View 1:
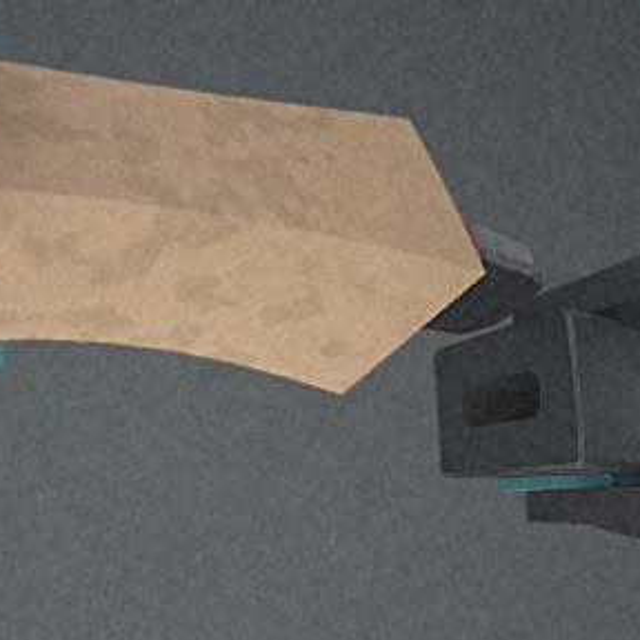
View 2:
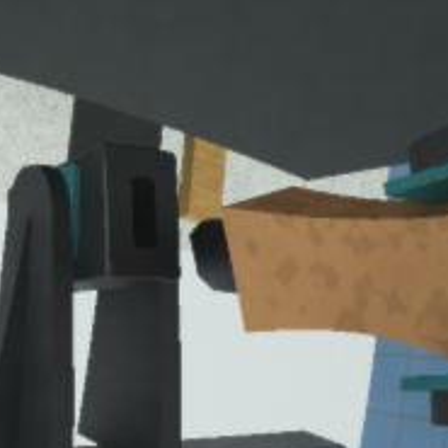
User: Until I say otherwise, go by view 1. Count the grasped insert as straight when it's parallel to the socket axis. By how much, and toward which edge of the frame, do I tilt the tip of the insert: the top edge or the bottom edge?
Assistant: 2.4° toward the top edge
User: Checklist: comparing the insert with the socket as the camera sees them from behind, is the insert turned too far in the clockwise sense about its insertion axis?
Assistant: No
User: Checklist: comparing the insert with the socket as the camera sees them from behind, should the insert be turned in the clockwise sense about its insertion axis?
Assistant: Yes
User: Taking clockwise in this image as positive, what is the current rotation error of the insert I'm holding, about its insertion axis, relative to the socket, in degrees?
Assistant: -18.2°
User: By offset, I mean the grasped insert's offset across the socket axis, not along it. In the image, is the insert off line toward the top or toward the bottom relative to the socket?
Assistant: Toward the top
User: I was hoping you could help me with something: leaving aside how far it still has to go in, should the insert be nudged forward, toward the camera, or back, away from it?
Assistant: back
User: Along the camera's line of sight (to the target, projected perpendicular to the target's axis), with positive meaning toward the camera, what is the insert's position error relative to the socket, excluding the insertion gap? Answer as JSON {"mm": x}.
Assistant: {"mm": 3.4}
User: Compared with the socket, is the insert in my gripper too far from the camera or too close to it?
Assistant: It's too close to the camera.
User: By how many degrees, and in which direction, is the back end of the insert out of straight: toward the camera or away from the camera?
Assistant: 6.4°, toward the camera
